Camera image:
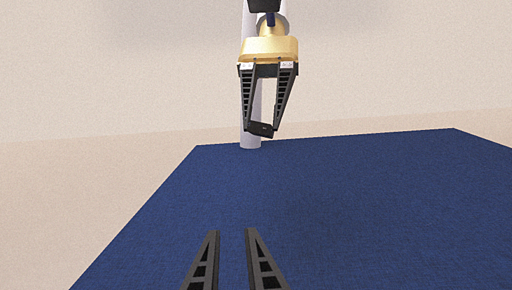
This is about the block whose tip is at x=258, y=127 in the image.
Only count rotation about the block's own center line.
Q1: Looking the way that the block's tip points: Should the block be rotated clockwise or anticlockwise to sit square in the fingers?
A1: clockwise

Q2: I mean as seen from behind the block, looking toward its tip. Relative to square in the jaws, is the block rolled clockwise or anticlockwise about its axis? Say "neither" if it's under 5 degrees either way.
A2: anticlockwise

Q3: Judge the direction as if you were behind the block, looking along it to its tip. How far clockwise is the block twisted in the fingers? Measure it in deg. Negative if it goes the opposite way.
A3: -12.5
